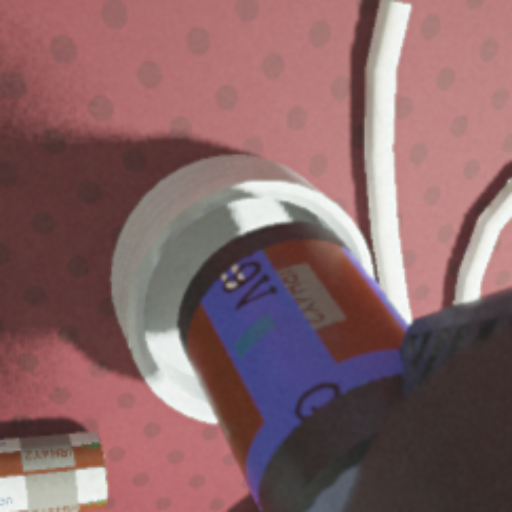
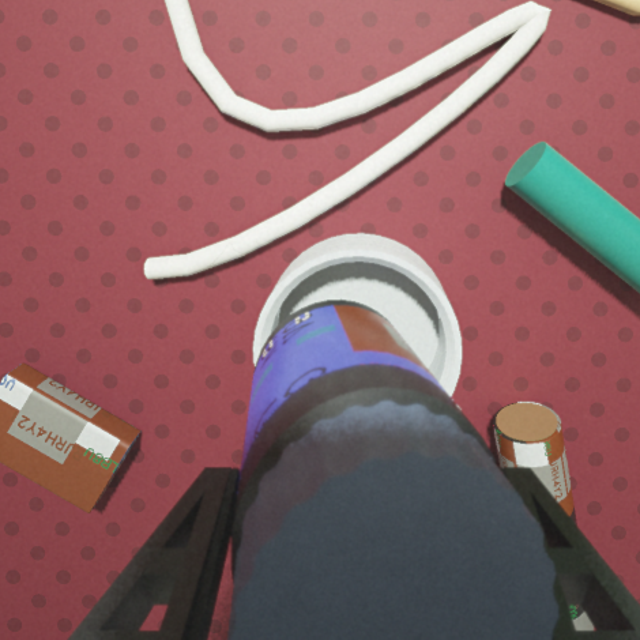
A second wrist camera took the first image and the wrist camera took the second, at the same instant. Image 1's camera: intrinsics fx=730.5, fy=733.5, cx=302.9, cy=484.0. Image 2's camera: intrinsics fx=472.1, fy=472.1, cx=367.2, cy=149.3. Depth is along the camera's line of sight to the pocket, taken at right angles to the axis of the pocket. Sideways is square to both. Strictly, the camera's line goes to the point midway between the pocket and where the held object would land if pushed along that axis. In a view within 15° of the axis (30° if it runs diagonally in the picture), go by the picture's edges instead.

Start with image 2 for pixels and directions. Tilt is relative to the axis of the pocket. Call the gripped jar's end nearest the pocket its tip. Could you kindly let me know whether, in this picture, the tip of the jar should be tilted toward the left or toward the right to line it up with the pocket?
The tip should be tilted toward the right.
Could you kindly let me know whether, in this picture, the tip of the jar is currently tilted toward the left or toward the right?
The tip is tilted toward the left.
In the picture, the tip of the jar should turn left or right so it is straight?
right
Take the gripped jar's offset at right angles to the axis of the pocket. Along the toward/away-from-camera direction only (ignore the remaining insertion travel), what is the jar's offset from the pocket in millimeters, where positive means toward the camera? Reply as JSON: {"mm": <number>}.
{"mm": -2.7}
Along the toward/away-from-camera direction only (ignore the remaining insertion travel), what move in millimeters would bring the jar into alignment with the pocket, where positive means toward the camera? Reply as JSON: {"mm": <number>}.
{"mm": 2.7}
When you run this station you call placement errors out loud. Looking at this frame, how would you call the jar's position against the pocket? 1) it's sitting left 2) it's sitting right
1
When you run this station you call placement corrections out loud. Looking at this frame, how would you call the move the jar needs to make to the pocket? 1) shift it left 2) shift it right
2
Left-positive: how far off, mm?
5.6 mm
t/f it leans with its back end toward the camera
true
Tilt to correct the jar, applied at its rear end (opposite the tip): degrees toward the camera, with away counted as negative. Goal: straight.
-8°
